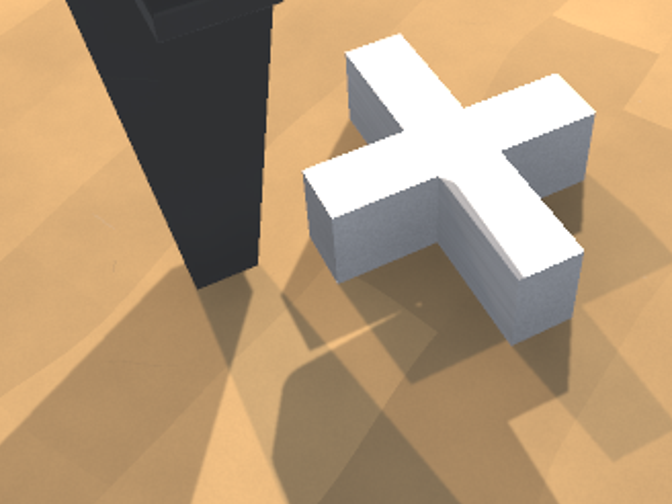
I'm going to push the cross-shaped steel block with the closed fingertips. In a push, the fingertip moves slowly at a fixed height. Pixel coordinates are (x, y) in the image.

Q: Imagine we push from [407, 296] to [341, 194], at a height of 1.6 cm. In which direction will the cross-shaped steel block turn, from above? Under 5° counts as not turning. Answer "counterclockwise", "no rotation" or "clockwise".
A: clockwise
